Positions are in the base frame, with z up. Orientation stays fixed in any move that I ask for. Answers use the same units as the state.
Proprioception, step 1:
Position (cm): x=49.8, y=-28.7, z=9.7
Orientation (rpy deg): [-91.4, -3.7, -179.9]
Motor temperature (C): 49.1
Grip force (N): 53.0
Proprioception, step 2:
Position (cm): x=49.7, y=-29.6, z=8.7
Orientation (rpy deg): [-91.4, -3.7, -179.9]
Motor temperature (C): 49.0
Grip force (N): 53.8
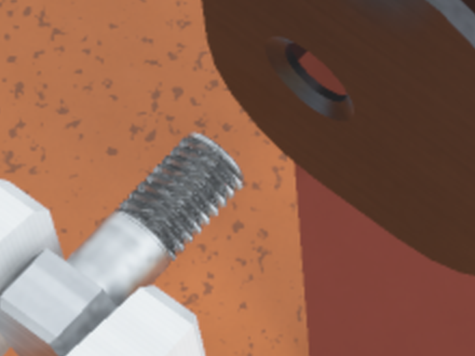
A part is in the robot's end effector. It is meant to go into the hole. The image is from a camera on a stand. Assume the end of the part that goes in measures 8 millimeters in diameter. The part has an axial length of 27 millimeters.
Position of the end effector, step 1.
x=49.8, y=-28.7, z=9.7
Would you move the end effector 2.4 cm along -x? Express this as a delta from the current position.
x=-2.4, y=0.0, z=0.0
